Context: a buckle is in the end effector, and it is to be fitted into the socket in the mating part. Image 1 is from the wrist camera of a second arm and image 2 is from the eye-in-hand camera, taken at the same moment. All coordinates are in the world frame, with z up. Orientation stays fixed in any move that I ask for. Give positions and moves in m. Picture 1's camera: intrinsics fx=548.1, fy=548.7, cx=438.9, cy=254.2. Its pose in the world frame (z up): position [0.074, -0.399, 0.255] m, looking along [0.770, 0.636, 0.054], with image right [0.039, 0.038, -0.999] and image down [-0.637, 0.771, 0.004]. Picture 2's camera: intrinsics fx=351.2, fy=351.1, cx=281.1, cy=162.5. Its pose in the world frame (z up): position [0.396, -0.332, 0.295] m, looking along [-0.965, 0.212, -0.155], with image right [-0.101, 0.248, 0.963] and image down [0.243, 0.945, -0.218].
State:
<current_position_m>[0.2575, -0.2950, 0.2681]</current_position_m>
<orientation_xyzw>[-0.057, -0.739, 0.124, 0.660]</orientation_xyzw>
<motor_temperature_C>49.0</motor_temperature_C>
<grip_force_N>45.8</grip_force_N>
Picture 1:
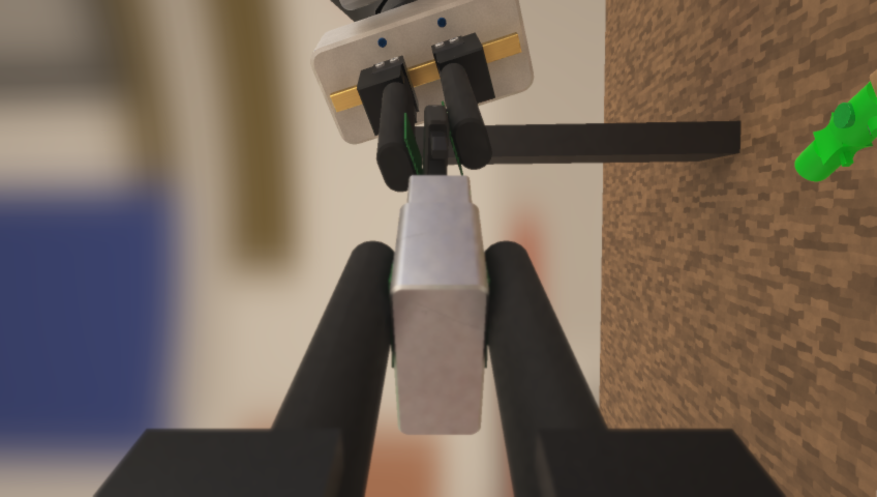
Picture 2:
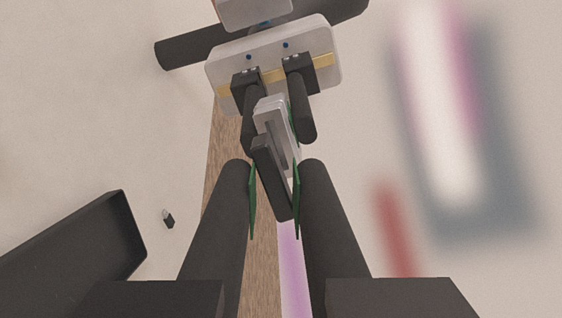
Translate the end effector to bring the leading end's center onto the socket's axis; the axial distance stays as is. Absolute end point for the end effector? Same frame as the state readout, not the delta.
[0.2573, -0.2930, 0.2679]

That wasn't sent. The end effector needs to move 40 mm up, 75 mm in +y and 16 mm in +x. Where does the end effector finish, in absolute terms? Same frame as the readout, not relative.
[0.2735, -0.2200, 0.3081]

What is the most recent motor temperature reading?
49.0 C
